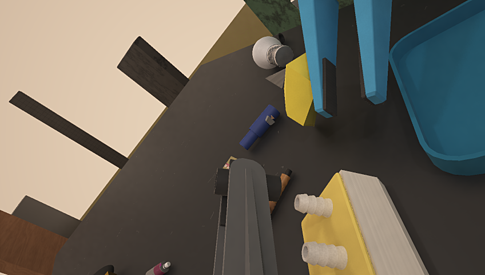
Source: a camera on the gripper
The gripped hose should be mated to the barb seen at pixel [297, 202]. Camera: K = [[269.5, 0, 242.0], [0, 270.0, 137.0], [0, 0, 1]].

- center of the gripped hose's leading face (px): (277, 188)
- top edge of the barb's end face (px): (298, 194)
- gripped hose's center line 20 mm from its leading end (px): (244, 184)
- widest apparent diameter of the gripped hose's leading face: 26 px
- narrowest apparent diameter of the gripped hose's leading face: 7 px
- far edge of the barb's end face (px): (294, 201)
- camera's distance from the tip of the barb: 15.4 cm
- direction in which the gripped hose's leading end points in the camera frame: [0.98, 0.14, 0.13]
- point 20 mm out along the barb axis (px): (262, 195)
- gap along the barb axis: 9 mm
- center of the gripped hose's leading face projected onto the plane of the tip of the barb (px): (292, 191)
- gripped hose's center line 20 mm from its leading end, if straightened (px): (244, 182)
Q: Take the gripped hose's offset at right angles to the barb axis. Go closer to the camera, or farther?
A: Closer.
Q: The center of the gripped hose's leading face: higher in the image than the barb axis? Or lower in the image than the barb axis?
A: higher
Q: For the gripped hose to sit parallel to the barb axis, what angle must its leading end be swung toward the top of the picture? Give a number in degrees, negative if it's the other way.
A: -4
